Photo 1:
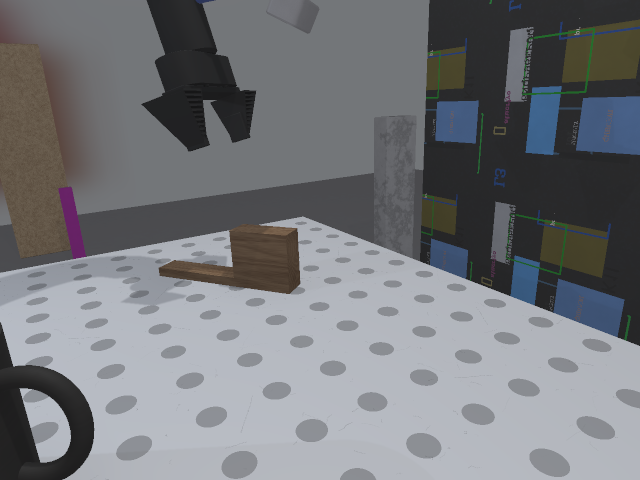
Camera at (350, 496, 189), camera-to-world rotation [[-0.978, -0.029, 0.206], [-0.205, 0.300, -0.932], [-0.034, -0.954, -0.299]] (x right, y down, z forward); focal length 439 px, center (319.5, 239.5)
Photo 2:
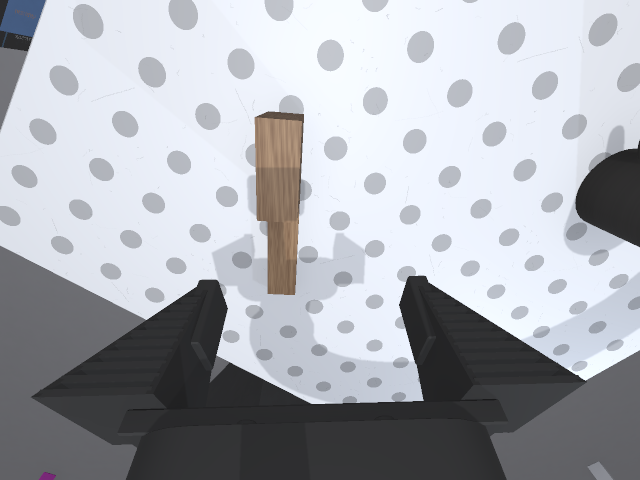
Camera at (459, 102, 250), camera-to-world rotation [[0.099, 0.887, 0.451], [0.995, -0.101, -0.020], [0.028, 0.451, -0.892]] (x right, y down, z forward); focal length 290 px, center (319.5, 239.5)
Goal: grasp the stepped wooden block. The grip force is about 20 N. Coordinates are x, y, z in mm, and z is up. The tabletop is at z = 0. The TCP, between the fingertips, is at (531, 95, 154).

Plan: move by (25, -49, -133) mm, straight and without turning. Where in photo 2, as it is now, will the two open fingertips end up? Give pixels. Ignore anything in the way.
(215, 227) and (301, 225)

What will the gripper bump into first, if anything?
Nothing

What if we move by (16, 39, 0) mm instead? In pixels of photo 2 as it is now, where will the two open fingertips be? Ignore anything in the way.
(322, 316) and (490, 312)
